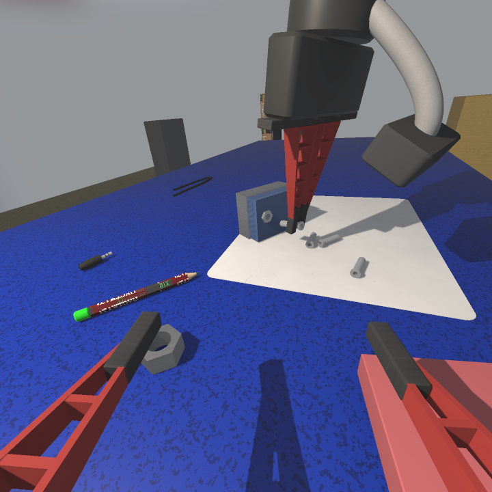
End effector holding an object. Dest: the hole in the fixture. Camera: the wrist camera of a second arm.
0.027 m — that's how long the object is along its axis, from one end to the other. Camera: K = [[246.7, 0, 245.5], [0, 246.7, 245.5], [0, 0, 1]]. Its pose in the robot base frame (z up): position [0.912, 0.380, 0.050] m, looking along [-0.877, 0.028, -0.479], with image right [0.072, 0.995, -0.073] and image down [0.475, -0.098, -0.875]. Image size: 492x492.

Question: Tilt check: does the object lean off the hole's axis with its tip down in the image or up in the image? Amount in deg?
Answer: Down, 11 degrees
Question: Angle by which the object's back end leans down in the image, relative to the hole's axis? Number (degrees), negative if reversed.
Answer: -11
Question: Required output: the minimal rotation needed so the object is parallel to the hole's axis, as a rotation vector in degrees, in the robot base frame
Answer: [-5, 7, -7]
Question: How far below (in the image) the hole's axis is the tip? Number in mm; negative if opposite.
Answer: 0.8
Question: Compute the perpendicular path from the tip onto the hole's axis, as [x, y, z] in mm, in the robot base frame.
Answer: [0.0, -0.1, 1.0]
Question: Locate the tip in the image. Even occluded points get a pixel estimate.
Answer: (281,223)
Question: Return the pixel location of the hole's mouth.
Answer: (268,216)
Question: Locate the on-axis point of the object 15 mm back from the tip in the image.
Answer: (292,224)
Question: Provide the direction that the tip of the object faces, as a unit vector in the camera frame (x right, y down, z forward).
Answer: [-0.67, -0.17, 0.73]
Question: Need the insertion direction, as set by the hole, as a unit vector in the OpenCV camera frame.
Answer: [-0.59, -0.35, 0.73]
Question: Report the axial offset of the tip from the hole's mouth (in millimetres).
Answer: 23.2 mm
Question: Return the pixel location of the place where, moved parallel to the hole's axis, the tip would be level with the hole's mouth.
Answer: (268,217)
